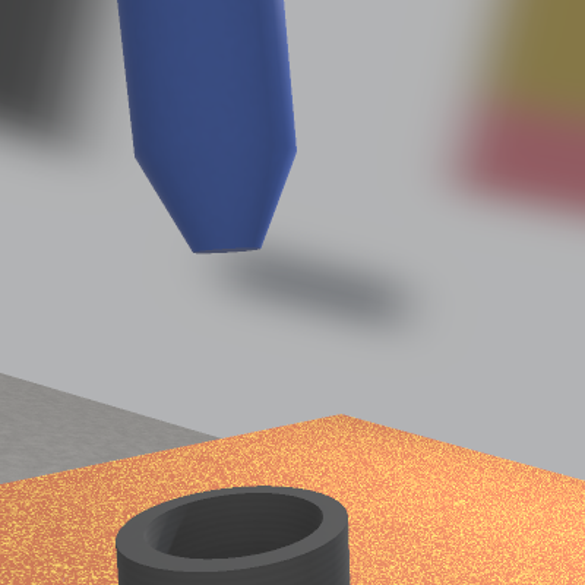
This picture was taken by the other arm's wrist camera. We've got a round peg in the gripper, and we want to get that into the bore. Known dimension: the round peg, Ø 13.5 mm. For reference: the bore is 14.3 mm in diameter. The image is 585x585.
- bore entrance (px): (236, 521)
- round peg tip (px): (227, 250)
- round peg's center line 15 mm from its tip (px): (209, 71)
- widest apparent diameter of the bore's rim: 180 px
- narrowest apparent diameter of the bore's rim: 63 px
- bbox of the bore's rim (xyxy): [144, 492, 322, 559]
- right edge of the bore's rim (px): (322, 512)
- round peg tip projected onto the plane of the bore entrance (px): (239, 497)
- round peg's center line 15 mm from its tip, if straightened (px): (218, 70)

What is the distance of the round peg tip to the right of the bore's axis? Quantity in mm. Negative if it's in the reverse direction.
+0.4

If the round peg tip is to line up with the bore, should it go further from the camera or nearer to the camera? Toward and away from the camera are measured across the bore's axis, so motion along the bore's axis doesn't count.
nearer

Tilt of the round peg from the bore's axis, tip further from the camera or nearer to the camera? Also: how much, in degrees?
1° nearer

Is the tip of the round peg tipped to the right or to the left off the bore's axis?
right

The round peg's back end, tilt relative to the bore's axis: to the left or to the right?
left
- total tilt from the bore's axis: 3°
